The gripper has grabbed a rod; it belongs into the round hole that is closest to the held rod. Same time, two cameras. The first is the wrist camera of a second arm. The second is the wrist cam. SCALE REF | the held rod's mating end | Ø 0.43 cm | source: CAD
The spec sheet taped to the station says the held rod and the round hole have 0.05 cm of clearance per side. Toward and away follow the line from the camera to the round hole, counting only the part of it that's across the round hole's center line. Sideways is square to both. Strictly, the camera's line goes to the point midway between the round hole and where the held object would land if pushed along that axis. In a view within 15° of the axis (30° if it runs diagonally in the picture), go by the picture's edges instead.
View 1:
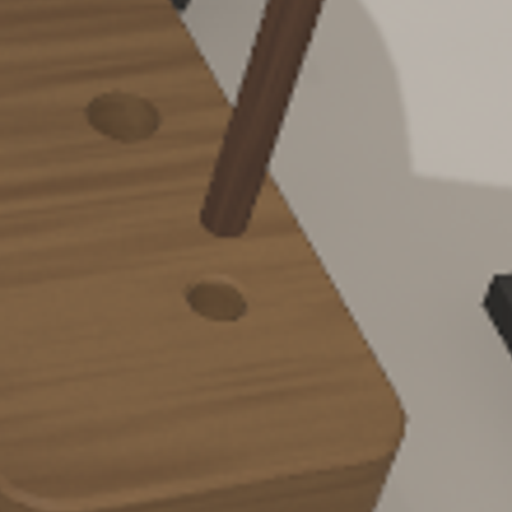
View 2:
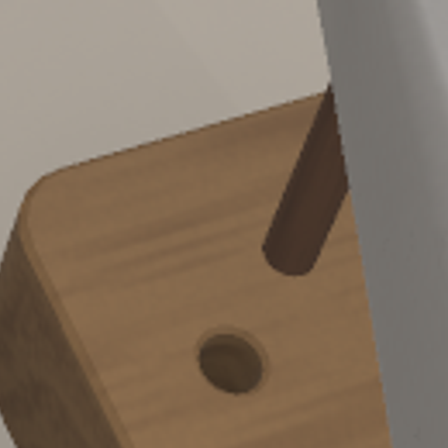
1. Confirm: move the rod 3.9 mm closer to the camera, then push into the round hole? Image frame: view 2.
No. Tilt the rod's upper end 2° right, pivoting on its leading end. Then make that move, and guide it straight in.
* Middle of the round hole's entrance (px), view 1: [218, 297]
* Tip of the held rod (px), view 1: [222, 224]
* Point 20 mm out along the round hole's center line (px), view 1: [265, 131]
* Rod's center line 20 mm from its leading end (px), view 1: [280, 48]
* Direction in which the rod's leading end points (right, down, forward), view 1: [-0.11, 0.64, 0.76]
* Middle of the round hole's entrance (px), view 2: [232, 360]
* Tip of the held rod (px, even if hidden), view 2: [288, 255]
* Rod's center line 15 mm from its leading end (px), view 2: [332, 153]
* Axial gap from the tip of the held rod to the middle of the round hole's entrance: 11.9 mm
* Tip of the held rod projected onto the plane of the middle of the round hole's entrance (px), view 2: [251, 325]
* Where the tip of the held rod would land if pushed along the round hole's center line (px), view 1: [196, 319]
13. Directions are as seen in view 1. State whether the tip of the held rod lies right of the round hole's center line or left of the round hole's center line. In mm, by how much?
Left, 1.4 mm
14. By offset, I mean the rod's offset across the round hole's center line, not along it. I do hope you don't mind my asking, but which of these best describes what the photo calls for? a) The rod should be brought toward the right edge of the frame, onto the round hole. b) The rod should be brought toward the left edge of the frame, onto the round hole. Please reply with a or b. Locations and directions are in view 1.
a
